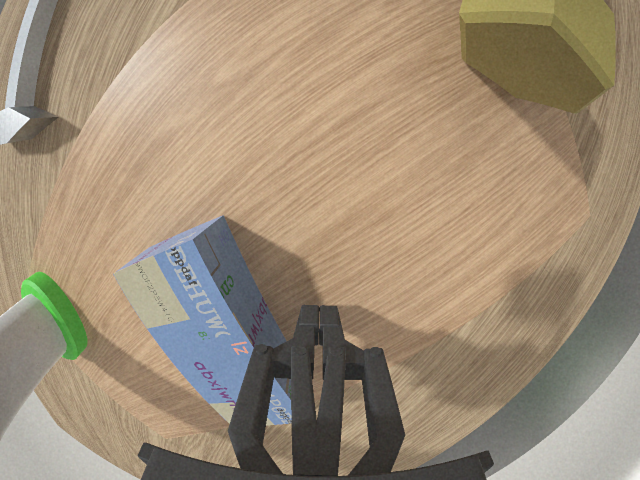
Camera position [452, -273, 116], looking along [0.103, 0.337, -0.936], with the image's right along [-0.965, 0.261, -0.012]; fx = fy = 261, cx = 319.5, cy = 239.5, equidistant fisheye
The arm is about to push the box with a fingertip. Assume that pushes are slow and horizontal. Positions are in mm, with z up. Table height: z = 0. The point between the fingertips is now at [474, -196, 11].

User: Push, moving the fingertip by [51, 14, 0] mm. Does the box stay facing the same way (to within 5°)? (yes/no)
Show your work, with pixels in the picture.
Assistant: The push goes from [319, 315] to [239, 348].
In the picture, it goes mostly left.
The center of mass is at [223, 342]. Projected to the push's height, it's at [226, 335].
The push's line passes below the center of mass.
Pushing left, below the center of mass, turns it clockwise.
Answer: no
